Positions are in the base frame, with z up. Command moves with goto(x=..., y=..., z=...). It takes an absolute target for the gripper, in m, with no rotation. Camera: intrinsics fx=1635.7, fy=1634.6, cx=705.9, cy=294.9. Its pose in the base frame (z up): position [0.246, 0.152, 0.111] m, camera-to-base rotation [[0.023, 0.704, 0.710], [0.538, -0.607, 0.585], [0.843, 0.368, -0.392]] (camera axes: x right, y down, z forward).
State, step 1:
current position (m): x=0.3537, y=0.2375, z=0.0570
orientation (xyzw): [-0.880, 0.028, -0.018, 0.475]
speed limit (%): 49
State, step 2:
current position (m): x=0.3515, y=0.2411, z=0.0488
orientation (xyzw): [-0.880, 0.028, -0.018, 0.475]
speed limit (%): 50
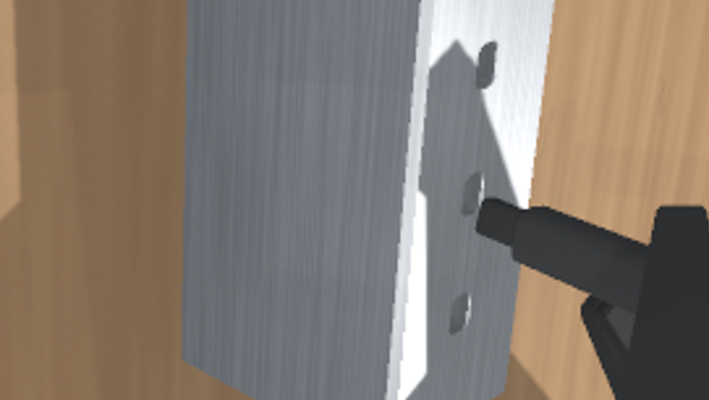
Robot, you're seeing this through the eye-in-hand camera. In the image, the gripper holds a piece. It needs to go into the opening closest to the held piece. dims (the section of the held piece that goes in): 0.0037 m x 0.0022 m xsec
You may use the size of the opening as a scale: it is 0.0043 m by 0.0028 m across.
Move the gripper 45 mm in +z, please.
goto(x=0.3515, y=0.2411, z=0.0938)
